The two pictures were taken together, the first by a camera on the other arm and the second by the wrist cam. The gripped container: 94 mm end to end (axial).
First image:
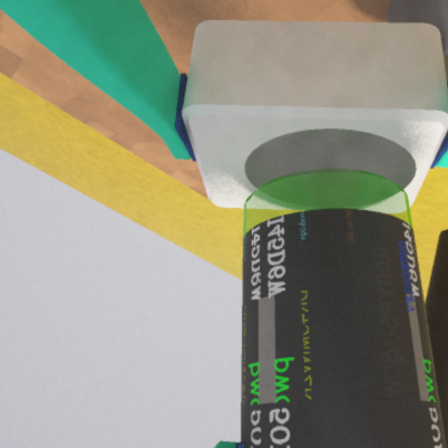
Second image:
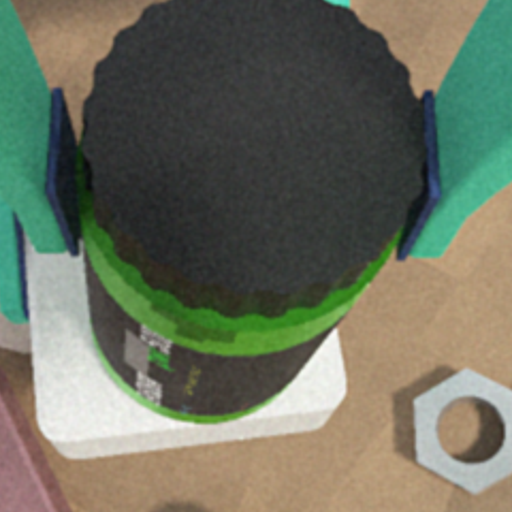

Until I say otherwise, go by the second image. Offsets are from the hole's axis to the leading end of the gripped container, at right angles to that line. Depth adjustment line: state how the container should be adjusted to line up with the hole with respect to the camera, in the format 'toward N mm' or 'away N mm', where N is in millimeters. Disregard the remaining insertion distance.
away 7 mm
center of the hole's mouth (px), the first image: [329, 173]
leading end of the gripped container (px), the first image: [324, 202]
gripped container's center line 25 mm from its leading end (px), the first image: [330, 285]
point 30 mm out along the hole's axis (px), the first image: [329, 273]
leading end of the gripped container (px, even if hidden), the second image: [202, 314]
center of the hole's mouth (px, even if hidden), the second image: [201, 291]
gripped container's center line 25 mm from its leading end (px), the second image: [211, 280]
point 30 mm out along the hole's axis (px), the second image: [203, 247]
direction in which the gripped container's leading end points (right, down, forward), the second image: [-0.05, 0.33, 0.94]
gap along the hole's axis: 6 mm
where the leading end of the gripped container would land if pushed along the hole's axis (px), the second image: [201, 321]
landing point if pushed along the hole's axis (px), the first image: [324, 184]
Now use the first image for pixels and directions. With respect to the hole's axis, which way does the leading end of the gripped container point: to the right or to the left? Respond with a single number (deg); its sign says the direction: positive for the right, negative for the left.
-4
